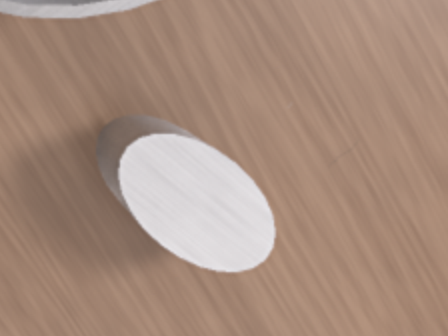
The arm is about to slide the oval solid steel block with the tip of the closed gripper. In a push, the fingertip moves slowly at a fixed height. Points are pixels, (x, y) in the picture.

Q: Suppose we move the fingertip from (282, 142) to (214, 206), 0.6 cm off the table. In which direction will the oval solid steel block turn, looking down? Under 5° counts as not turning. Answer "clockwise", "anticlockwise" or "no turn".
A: clockwise
